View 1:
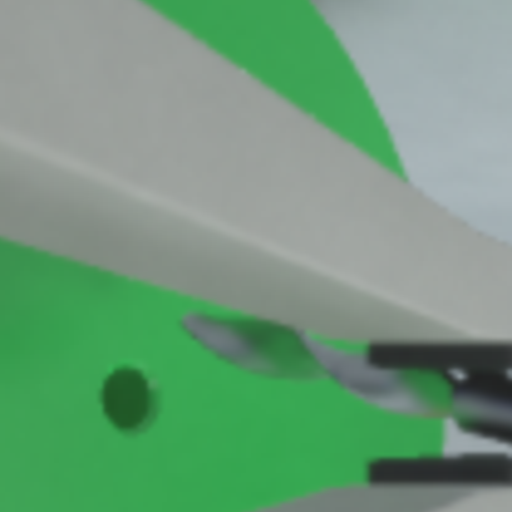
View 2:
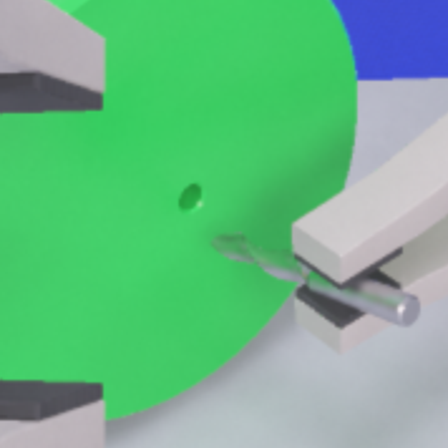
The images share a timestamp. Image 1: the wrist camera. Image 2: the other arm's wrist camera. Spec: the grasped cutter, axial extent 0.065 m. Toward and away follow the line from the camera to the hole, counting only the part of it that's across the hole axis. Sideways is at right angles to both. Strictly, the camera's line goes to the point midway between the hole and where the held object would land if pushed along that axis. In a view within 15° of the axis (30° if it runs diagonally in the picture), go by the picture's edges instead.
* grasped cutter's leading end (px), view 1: [202, 327]
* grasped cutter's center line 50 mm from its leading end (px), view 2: [360, 293]
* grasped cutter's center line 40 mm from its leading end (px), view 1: [500, 407]
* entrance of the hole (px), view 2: [192, 198]
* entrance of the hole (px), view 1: [132, 397]
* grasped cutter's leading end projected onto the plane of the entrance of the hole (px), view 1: [129, 329]

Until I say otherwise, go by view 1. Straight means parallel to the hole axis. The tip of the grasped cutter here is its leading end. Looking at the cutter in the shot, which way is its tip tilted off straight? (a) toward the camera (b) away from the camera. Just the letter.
b

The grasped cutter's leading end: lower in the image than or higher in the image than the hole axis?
higher
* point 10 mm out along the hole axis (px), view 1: [203, 396]
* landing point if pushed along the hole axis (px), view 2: [196, 222]
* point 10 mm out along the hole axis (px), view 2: [217, 215]
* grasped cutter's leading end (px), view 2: [221, 240]

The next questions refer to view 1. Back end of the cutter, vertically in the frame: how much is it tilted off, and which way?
14°, down

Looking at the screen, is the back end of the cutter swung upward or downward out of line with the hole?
downward
